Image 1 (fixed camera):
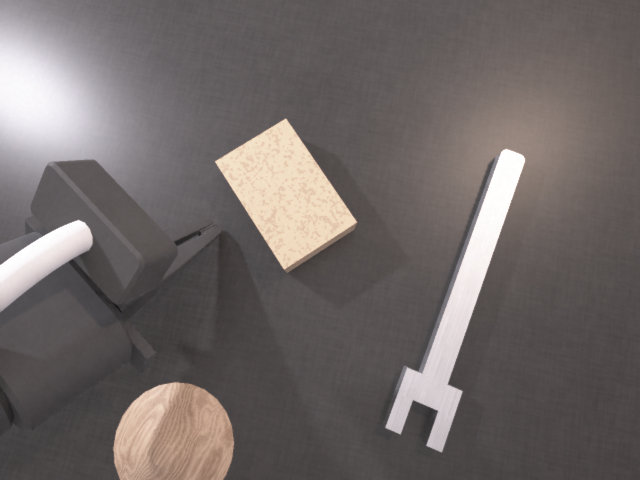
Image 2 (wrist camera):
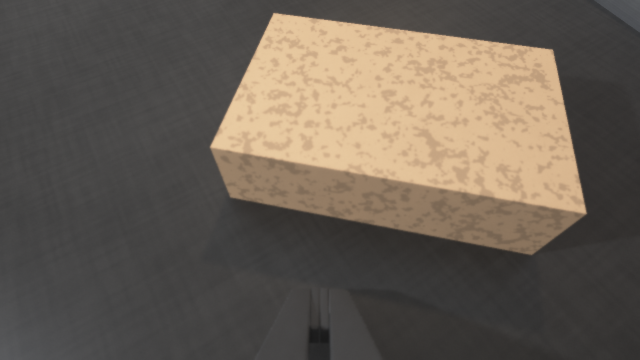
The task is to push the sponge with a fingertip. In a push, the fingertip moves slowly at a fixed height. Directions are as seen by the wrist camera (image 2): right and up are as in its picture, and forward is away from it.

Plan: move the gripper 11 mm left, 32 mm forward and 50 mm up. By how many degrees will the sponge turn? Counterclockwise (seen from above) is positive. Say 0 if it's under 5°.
-30

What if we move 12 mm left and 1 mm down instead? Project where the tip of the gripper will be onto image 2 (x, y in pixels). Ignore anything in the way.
(272, 297)
